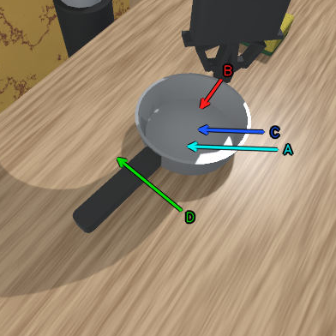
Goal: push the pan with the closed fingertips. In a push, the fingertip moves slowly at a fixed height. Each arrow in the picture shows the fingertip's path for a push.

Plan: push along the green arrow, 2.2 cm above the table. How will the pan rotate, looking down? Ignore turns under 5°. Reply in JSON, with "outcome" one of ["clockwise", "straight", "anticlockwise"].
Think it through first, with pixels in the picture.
The push goes from [180, 209] to [118, 158].
In the picture, it goes mostly left.
The center of mass is at [185, 132]. Projected to the push's height, it's at [186, 127].
The push's line passes below the center of mass.
Pushing left, below the center of mass, turns it clockwise.
Answer: {"outcome": "clockwise"}
